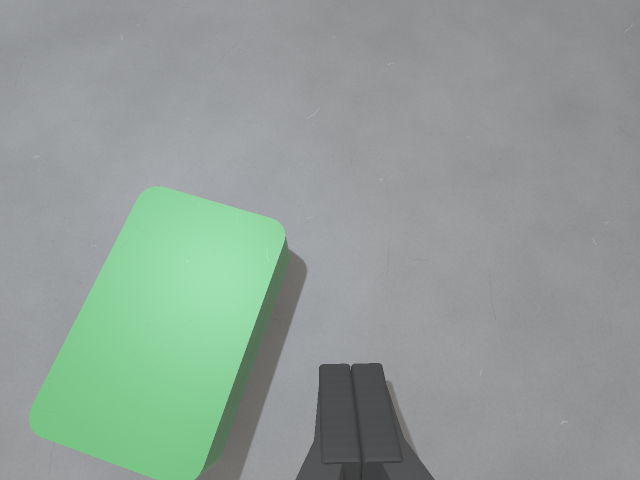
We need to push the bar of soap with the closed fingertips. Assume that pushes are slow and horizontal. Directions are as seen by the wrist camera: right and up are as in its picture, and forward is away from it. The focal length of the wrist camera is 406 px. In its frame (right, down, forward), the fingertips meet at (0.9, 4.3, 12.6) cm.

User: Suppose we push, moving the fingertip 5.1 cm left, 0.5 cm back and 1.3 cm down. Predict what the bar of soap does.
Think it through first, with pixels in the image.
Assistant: The push goes from (350, 378) to (180, 428).
In the image, it goes mostly left.
The center of mass is at (179, 323).
The push's line passes below the center of mass.
Pushing left, below the center of mass, turns it clockwise.
Answer: It slides, and turns clockwise by about 25° (seen from above).

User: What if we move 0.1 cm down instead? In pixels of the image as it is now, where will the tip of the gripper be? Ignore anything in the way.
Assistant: (350, 382)

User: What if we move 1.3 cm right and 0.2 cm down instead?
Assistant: (393, 384)

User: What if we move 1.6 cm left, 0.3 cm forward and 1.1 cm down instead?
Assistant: (299, 410)

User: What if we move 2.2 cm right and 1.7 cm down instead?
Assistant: (420, 432)
